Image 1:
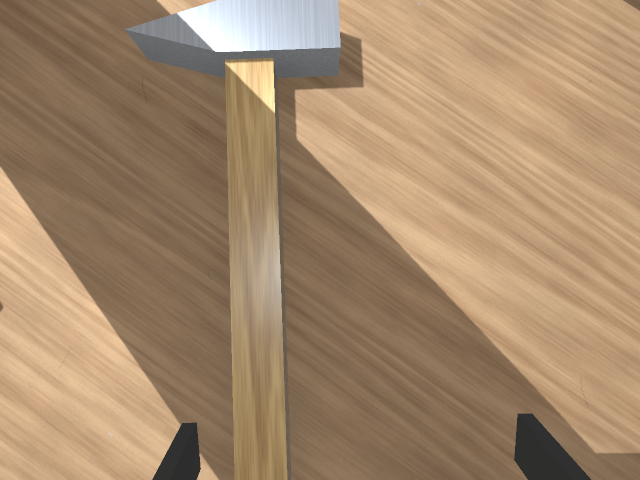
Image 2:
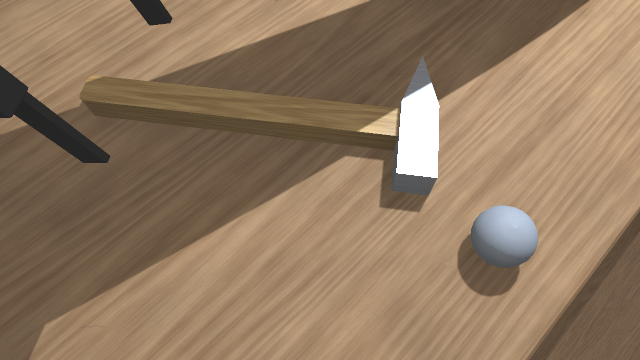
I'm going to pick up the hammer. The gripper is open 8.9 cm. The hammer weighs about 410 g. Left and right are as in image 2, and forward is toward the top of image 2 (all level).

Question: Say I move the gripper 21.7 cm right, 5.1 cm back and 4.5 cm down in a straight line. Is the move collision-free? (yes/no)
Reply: yes
